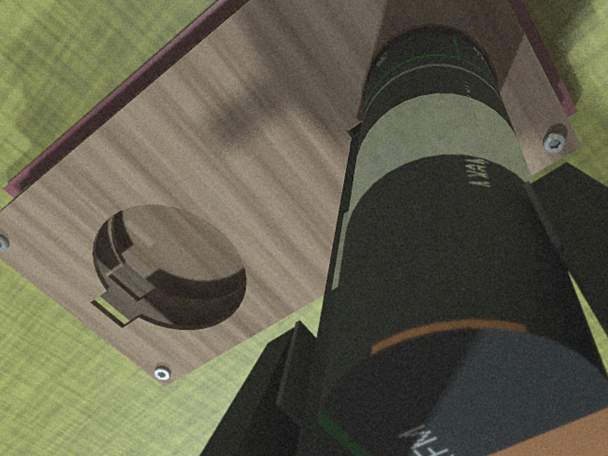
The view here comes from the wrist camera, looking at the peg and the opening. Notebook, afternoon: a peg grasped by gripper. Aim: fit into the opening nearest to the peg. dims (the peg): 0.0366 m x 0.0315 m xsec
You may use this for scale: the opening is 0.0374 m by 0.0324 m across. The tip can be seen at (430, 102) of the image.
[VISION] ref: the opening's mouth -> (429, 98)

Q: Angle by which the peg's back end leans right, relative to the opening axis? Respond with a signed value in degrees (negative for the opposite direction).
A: 0

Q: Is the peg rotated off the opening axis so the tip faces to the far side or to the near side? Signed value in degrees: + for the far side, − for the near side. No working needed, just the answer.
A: 0
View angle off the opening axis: 18 degrees
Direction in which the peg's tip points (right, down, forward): [0.01, -0.62, 0.78]
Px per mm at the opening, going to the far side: 4.1
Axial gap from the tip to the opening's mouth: 2.8 mm
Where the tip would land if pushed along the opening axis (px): (430, 98)
